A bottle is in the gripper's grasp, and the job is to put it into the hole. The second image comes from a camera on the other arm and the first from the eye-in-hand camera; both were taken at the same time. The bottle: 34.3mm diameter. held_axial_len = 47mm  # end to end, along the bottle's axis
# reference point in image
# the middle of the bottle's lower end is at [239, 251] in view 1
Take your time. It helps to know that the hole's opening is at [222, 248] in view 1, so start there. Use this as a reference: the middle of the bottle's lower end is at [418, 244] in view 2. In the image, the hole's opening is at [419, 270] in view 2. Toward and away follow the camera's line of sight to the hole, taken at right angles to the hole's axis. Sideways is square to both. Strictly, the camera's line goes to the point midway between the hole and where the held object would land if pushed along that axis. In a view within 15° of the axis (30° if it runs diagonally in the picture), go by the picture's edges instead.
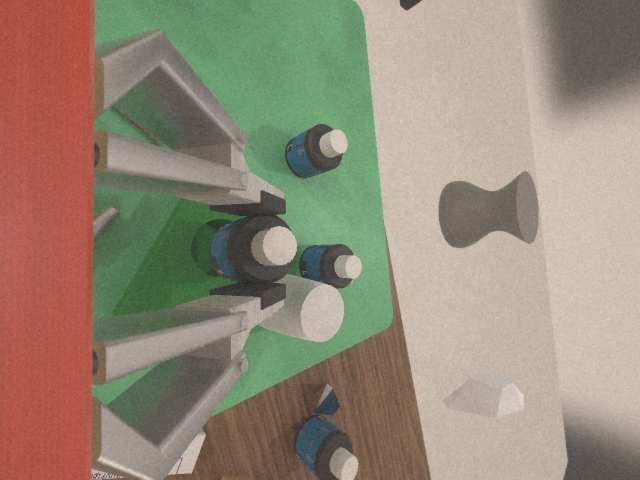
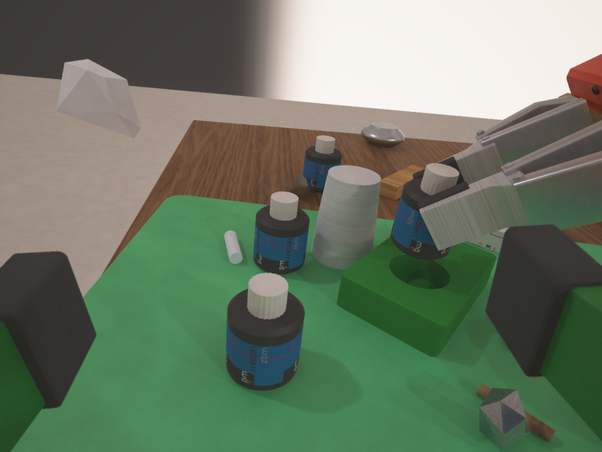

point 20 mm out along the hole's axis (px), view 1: [235, 247]
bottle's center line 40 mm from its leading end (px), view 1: [272, 246]
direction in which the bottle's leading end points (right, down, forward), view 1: [-0.61, 0.09, 0.79]
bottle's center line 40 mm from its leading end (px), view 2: [438, 182]
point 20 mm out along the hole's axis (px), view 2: [427, 241]
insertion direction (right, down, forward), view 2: [-0.10, 0.88, 0.47]
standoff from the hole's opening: 16.1 mm
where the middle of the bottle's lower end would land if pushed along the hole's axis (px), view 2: [412, 267]
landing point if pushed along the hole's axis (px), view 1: [228, 251]

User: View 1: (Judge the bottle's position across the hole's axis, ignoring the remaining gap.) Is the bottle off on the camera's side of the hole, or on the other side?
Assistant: the other side

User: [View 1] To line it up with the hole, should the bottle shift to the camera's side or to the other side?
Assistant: the camera's side
